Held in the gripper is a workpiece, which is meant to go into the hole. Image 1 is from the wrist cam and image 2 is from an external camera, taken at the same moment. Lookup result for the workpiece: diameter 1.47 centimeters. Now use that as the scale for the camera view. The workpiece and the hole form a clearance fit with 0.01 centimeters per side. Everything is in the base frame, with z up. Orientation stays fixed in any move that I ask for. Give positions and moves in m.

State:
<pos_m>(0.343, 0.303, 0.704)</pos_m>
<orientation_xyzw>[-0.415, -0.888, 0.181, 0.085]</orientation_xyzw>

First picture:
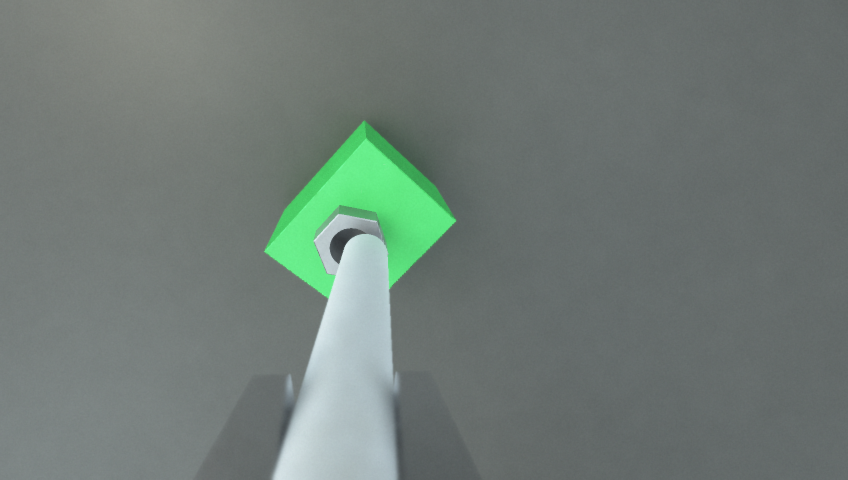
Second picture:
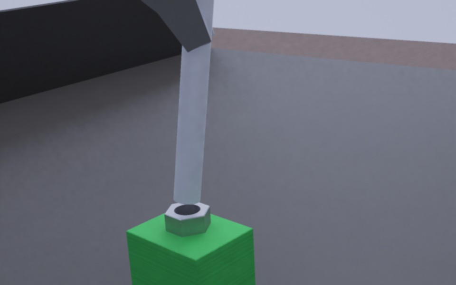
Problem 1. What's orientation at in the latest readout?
[-0.415, -0.888, 0.181, 0.085]

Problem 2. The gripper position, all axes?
(0.343, 0.303, 0.704)
